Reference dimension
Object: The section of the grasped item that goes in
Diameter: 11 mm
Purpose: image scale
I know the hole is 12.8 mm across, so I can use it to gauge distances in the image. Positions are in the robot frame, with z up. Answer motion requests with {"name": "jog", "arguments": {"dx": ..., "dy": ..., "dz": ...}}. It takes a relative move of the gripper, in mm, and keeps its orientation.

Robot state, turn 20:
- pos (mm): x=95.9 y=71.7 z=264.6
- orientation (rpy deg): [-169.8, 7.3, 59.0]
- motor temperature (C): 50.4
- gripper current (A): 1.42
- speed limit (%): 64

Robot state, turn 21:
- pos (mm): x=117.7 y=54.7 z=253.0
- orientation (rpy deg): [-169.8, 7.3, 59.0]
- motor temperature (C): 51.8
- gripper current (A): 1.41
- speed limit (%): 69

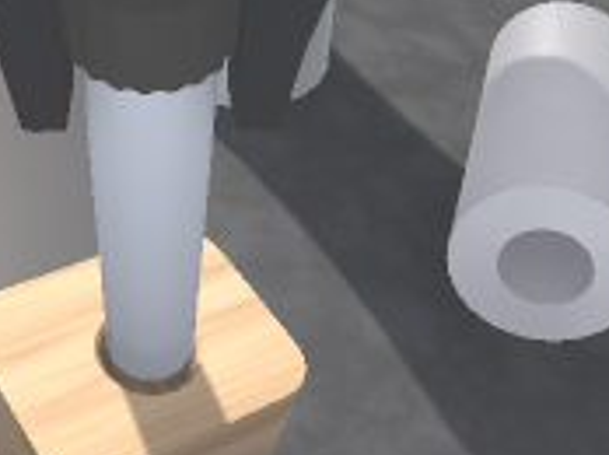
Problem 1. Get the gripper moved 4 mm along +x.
{"name": "jog", "arguments": {"dx": 4.0, "dy": 0.0, "dz": 0.0}}
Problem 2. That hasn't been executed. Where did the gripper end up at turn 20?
x=95.9 y=71.7 z=264.6
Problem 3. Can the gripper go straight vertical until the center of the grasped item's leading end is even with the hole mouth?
{"name": "jog", "arguments": {"dx": 0.0, "dy": 0.0, "dz": -1.4}}
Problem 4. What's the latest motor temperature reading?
51.8 C
